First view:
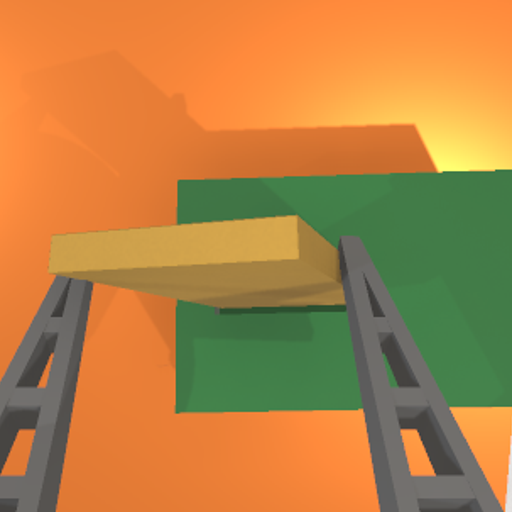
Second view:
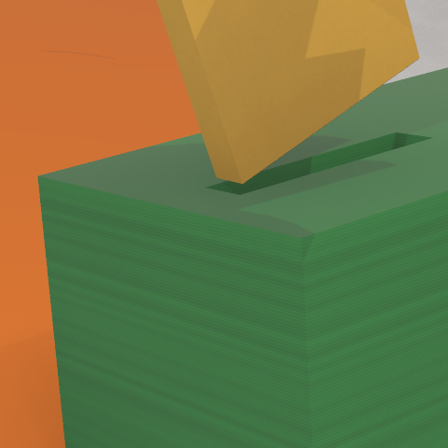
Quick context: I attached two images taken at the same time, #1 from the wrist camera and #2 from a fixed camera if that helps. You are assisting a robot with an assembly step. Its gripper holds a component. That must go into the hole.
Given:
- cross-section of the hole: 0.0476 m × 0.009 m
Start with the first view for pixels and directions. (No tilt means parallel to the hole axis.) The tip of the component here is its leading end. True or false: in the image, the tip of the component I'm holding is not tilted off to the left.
True

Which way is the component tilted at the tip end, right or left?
Right

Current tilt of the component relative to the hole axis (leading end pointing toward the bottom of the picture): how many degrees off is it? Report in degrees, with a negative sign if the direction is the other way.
-1

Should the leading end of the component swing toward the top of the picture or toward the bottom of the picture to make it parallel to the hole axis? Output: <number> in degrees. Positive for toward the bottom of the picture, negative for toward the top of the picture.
1

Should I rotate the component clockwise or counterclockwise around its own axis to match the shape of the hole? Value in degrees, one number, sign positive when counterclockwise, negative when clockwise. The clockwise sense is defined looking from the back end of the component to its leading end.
1

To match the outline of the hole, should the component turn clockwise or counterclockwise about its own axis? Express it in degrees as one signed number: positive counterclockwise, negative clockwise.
1

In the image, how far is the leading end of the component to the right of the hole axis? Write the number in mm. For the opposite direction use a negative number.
0.1
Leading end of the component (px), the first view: (293, 294)
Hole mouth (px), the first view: (291, 297)
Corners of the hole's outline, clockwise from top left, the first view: (214, 284), (367, 280), (371, 310), (214, 314)
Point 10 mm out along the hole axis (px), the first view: (293, 293)
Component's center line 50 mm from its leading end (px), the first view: (239, 273)
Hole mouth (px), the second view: (322, 161)
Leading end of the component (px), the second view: (320, 117)
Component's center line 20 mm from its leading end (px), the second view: (290, 16)
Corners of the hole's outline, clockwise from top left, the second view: (204, 187), (396, 132), (433, 137), (240, 195)
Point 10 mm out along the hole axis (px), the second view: (320, 107)
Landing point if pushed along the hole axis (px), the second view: (322, 161)
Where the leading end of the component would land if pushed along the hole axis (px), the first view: (291, 296)

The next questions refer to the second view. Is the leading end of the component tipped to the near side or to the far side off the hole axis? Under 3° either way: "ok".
Far side

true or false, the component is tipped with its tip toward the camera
false
